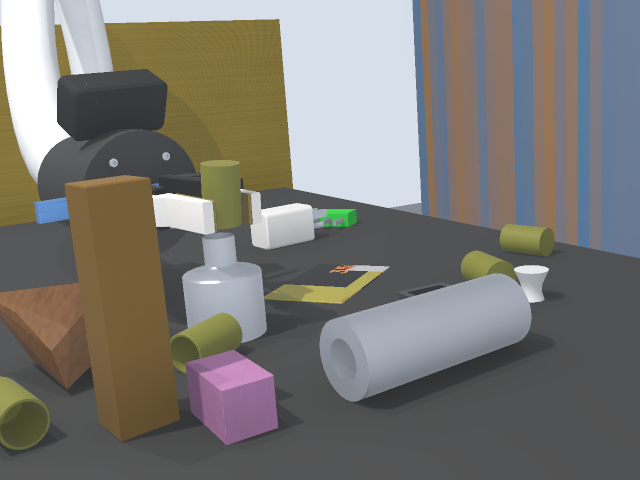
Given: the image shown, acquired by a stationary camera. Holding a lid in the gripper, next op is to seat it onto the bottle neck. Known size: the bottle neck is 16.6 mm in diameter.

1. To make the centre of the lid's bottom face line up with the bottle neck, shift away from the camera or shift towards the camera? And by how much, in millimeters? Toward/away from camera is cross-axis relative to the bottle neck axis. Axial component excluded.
Unclear from this view: somewhere between 1.0 mm towards and 12.0 mm away. A closer look or another angle would help.

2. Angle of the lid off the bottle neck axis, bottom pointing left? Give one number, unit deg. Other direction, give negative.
3
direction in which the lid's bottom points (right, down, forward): [0.00, 0.96, 0.28]
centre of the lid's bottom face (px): x=222, y=224
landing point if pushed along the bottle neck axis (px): x=223, y=236
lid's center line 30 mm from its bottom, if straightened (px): x=216, y=166
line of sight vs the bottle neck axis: 79°
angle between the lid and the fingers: 94°

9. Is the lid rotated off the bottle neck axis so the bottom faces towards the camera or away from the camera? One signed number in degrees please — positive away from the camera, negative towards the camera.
5

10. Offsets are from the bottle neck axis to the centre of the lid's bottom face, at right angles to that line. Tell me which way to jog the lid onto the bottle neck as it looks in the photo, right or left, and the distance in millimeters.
Left, 2.9 millimeters
